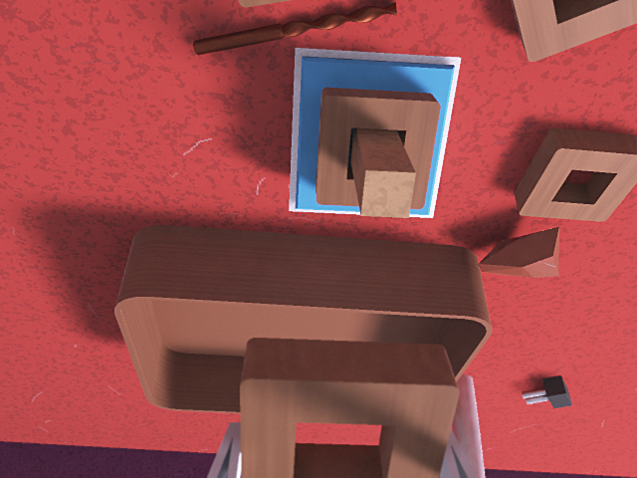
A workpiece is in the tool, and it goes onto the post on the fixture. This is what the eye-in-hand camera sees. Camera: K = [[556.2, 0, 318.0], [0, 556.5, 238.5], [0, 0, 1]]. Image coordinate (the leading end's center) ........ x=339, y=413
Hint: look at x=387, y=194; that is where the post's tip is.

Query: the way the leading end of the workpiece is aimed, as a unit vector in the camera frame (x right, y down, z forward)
[-0.02, -0.48, 0.88]
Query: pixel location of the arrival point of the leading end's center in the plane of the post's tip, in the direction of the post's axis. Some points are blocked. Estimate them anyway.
x=329, y=261
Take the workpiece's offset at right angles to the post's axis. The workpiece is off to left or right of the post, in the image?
Left
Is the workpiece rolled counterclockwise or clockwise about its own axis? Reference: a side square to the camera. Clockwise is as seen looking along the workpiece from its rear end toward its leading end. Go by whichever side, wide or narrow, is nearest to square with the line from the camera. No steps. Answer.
Clockwise
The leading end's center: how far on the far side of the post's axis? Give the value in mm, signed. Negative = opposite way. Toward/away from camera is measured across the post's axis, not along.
18
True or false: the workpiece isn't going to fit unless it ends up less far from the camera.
True
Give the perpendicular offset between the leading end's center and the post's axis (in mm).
27 mm
